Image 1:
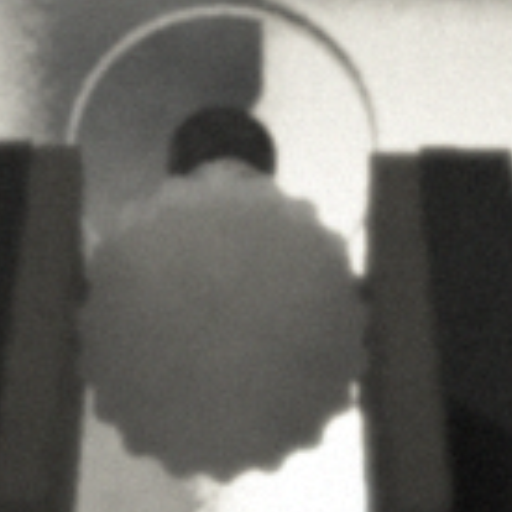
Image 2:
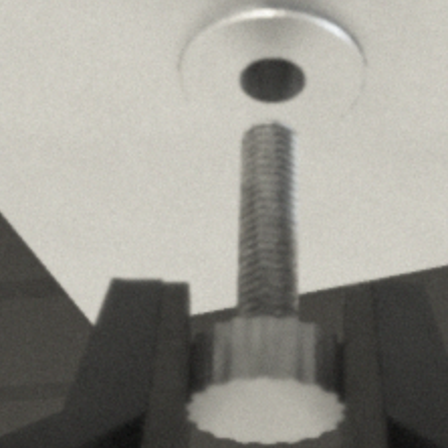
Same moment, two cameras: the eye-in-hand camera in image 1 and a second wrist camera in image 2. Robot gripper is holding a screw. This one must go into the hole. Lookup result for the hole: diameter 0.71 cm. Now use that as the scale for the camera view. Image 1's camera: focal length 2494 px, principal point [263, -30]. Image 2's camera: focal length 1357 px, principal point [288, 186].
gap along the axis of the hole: 8.1 mm
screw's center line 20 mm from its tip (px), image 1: [223, 288]
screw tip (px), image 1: [224, 207]
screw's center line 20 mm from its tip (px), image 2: [267, 310]
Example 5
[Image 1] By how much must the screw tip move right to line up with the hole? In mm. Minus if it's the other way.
-0.3
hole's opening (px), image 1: [222, 160]
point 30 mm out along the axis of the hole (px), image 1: [211, 322]
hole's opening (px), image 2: [272, 80]
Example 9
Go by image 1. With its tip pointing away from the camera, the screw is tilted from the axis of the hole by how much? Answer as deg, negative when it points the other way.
5
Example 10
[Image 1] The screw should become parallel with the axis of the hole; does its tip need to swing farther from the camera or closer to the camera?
closer
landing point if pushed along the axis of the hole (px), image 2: [269, 76]
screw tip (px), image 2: [270, 135]
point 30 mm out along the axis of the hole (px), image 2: [273, 321]
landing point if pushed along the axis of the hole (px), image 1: [226, 169]
